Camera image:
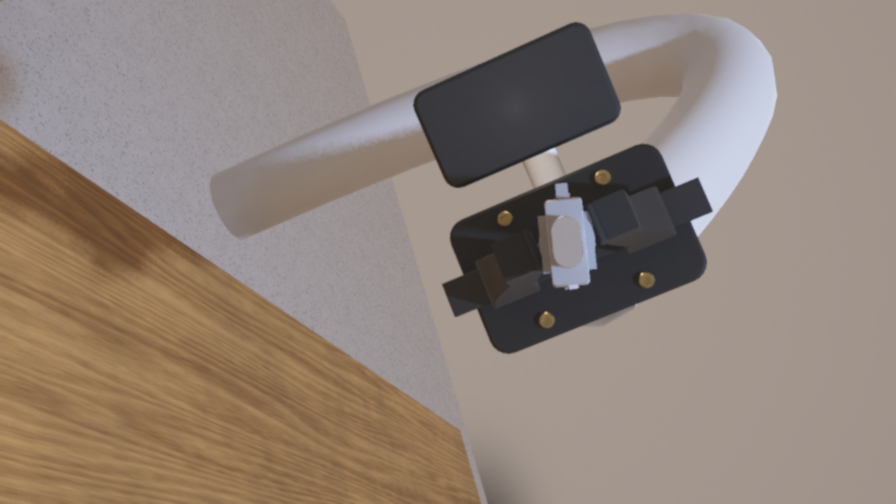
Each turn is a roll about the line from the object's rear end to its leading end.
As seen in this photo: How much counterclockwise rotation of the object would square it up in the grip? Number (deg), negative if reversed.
17
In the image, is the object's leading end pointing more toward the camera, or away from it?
Toward
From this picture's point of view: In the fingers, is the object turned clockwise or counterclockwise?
Clockwise
